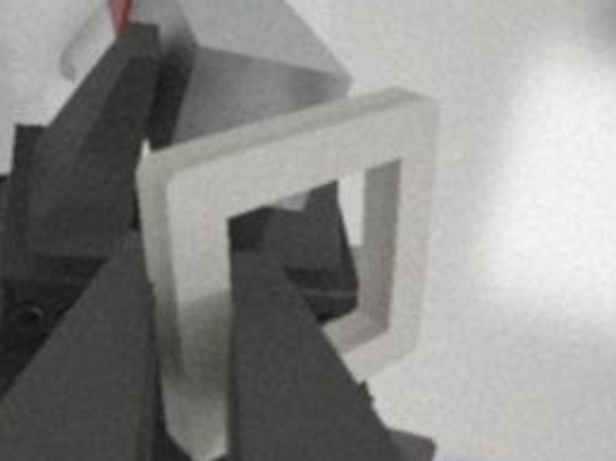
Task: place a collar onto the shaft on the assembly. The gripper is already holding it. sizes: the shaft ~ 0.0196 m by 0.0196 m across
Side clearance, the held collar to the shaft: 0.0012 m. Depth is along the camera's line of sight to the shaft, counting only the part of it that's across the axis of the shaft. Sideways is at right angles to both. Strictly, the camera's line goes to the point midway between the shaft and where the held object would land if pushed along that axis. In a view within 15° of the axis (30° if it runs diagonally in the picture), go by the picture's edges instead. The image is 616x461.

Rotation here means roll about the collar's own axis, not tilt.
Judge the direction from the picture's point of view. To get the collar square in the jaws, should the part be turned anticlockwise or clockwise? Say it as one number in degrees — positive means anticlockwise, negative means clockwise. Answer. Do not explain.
-7
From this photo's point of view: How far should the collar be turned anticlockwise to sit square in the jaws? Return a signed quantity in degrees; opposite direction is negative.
-7
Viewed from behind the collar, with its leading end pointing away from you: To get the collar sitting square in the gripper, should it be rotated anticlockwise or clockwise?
clockwise
